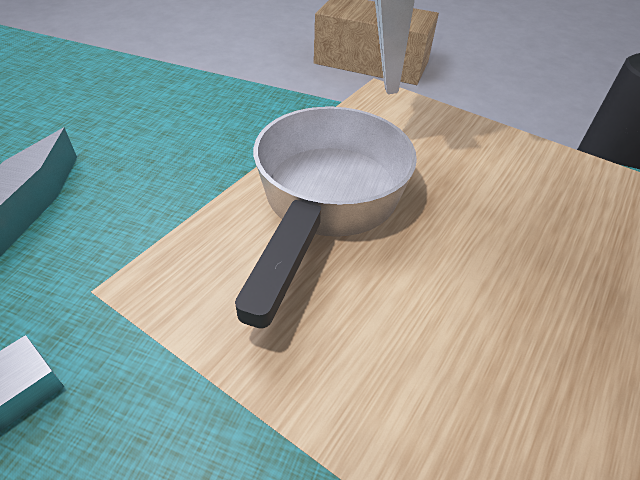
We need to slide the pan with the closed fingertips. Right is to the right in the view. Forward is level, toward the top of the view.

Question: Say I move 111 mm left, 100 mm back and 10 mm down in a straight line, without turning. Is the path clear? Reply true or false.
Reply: true
